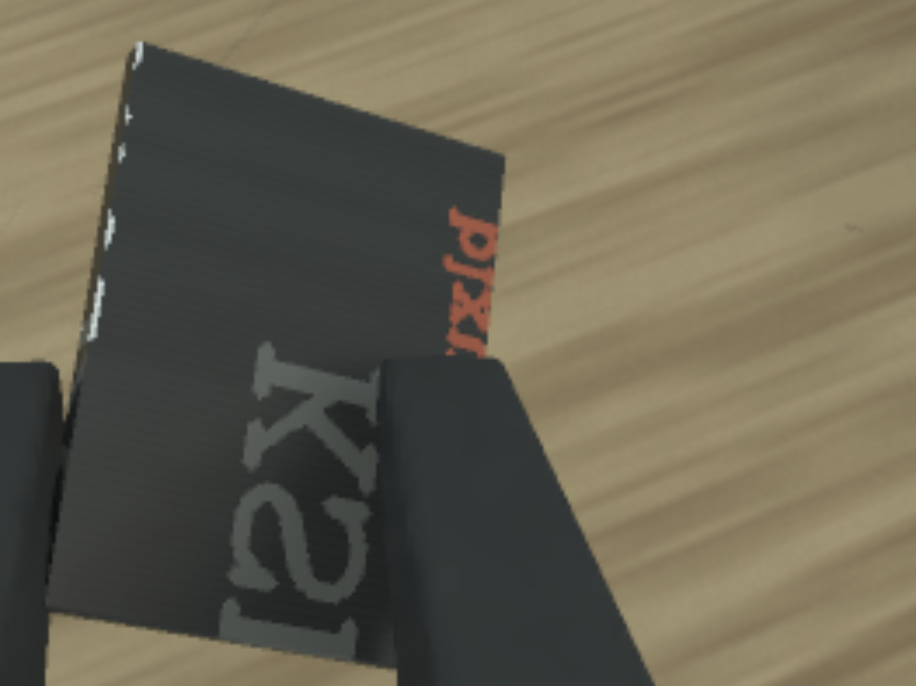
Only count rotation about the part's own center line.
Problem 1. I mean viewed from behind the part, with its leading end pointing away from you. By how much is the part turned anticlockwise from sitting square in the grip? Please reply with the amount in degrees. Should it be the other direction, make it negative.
-23
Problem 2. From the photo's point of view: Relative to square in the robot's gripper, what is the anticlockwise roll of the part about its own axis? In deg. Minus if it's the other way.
-23
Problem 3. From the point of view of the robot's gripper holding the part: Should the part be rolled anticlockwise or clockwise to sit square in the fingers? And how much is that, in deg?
23° anticlockwise
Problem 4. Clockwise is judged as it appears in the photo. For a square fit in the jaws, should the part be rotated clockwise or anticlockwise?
anticlockwise
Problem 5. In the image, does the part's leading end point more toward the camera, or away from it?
away
